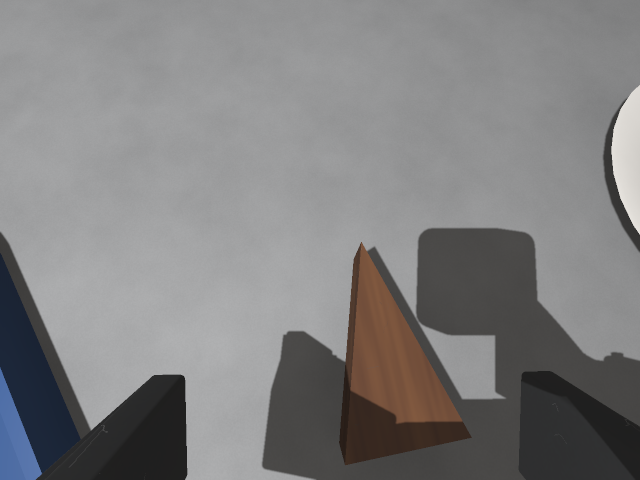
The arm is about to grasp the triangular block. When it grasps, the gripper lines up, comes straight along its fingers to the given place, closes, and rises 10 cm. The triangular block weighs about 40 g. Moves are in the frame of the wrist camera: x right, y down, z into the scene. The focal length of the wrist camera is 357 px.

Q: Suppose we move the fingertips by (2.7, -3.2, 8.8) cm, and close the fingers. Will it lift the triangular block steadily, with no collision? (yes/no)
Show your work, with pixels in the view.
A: Open fingertips: (307, 268) and (473, 268)
Their height above the table: 1.1 cm
Way in: clear.
The fingers overlap it by 2.8 cm from their tips.
Width at the pads: 1.5 cm
Once gripped, the pads press on it about 15° from head-on.
Weight: about 40 g
Center of mass: (383, 371)
The pads can hold that.
Answer: yes
